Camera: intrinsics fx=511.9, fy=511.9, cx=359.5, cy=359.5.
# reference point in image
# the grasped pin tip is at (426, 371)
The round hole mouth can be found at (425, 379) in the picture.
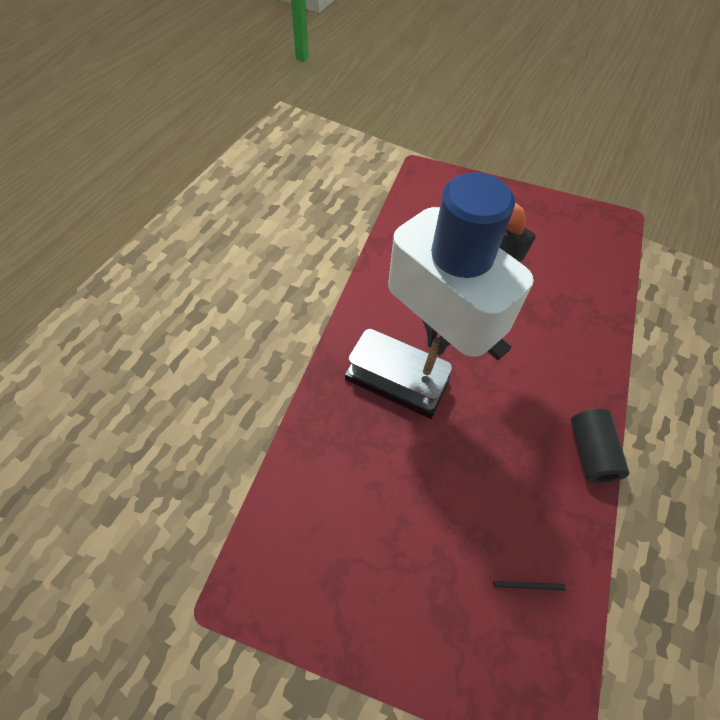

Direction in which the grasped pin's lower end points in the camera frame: [-0.06, 0.49, 0.87]
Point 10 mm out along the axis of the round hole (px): (427, 374)
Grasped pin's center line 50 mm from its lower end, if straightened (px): (435, 341)
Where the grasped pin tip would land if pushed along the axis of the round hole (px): (425, 376)
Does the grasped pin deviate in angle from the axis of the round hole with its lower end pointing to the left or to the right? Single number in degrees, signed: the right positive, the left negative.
-2
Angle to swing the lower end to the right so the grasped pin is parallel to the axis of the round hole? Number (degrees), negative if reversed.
2
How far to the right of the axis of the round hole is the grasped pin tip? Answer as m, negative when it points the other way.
-0.0009
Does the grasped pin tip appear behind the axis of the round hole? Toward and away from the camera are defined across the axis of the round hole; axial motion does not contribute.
Yes
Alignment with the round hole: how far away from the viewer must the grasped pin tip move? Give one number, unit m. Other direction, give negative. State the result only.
-0.0032
